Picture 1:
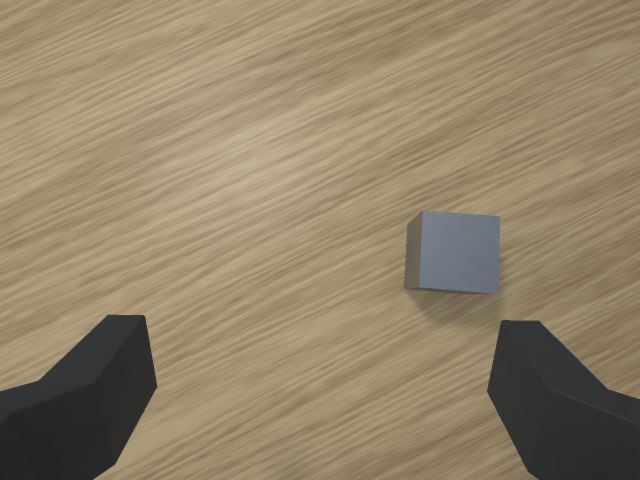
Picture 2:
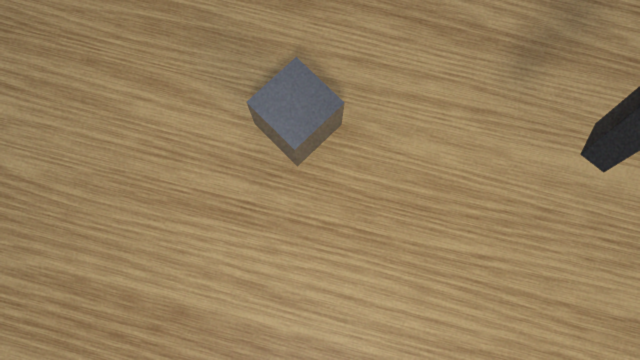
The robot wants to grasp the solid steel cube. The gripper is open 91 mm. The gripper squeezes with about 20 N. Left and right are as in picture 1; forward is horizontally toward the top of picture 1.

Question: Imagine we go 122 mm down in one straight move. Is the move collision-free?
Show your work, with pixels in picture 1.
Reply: Path of the gripper's tip: [322, 355] to [322, 325]
Height above the table: 118 mm to -4 mm
After 113 mm, a finger hits the table at [406, 346].
Answer: No
